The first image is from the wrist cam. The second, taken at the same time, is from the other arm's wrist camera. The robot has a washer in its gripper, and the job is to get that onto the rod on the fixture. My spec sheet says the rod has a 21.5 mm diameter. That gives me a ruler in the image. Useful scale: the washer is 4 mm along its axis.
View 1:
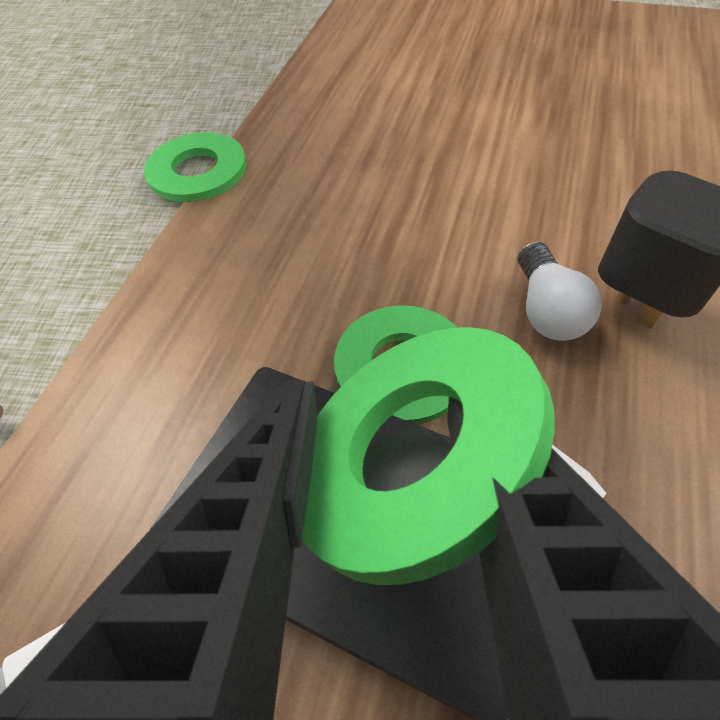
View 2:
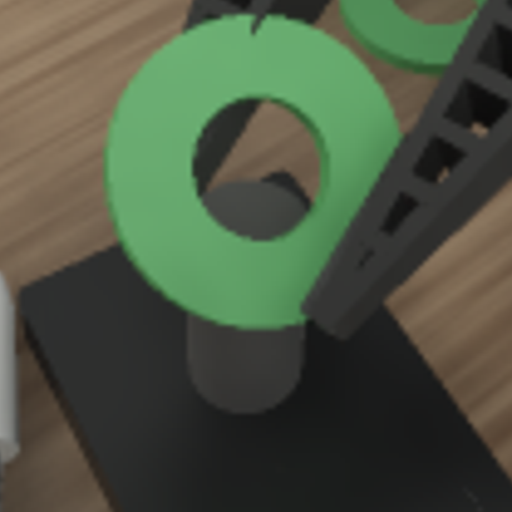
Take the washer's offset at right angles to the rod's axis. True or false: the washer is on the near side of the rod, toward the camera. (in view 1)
True
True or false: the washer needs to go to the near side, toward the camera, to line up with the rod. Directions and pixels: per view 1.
False
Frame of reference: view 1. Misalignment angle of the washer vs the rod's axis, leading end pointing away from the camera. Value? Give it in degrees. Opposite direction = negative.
-11
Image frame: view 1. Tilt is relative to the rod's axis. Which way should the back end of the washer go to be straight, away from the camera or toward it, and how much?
Toward the camera, 11 degrees.
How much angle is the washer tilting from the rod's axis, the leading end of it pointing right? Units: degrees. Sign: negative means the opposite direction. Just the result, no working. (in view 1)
33
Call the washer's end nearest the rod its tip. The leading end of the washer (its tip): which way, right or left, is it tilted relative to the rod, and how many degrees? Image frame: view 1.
Right, 33°
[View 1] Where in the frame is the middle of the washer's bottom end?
(416, 447)
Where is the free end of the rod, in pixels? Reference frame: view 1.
(412, 476)
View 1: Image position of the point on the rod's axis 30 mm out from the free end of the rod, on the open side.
(419, 402)
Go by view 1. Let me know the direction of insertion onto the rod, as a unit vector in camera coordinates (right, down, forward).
[0.05, 0.56, 0.83]
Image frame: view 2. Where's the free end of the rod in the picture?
(248, 231)
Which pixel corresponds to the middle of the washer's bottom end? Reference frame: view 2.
(253, 169)
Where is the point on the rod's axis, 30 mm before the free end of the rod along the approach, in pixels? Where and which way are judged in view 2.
(252, 118)
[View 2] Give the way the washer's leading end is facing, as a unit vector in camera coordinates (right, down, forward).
[-0.31, 0.21, 0.93]
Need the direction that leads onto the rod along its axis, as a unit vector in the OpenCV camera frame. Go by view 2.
[-0.03, 0.70, 0.72]
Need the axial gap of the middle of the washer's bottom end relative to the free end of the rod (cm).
1.6 cm
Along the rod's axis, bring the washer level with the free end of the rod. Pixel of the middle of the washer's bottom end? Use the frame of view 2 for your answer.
(252, 227)
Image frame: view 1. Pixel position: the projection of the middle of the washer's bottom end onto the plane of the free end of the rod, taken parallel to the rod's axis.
(413, 481)
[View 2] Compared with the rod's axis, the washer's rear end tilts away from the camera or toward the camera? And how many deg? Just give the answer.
Toward, 31°
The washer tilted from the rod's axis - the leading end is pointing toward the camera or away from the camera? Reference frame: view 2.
Away
